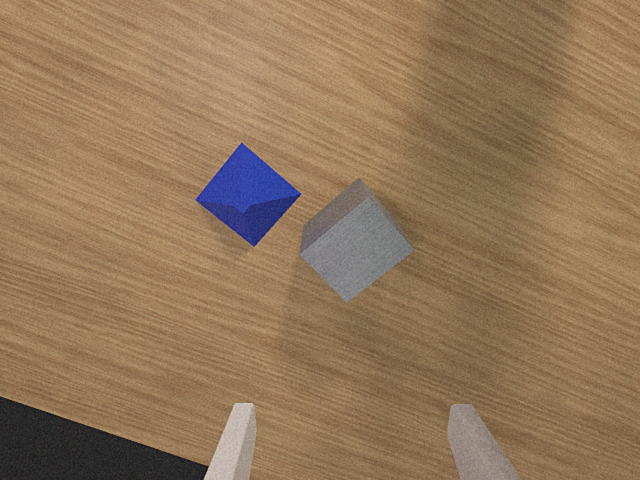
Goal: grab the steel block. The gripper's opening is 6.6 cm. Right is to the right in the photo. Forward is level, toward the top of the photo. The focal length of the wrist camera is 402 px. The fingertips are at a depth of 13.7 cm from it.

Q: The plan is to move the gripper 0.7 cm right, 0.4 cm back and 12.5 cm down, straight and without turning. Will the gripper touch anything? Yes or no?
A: No
